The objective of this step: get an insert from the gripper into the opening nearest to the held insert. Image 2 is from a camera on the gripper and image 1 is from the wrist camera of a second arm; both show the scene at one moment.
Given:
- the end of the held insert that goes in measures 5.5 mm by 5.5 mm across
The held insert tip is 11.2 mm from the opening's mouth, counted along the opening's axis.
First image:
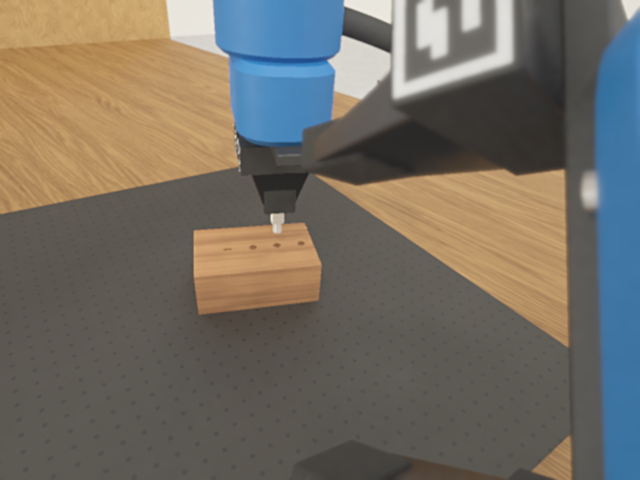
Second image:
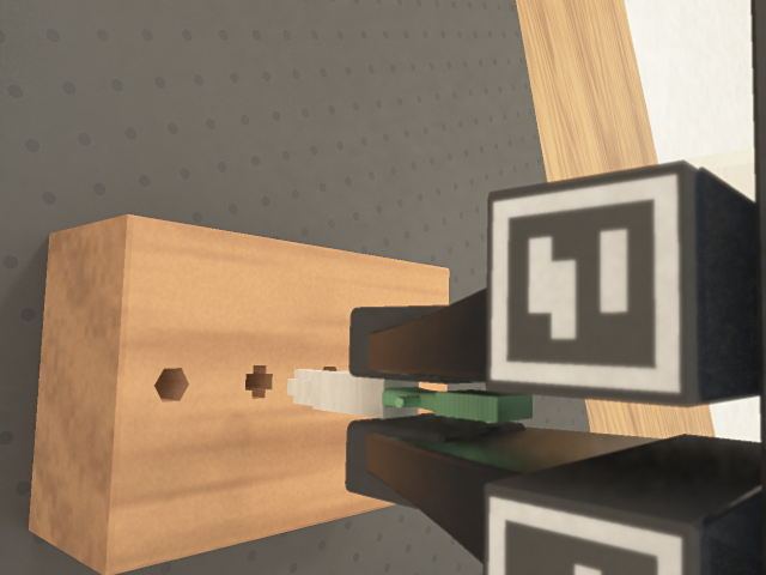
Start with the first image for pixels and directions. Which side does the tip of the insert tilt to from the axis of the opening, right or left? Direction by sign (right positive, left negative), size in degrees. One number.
0

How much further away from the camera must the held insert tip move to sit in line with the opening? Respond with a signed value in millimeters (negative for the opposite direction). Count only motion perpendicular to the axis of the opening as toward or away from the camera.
0.0
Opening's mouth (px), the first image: (277, 245)
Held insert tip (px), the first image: (277, 231)
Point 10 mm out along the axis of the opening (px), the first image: (277, 233)
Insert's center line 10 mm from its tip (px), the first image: (277, 219)
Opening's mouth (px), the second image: (259, 382)
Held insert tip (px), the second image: (299, 386)
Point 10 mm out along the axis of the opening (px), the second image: (295, 385)
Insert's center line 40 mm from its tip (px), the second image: (507, 407)
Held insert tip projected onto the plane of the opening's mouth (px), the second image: (259, 382)
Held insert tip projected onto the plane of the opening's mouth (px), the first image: (277, 245)

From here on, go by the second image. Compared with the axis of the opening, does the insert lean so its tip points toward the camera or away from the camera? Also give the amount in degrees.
0 degrees

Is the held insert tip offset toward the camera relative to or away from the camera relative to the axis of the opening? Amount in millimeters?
0.0 mm

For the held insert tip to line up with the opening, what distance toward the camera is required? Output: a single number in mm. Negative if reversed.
0.0
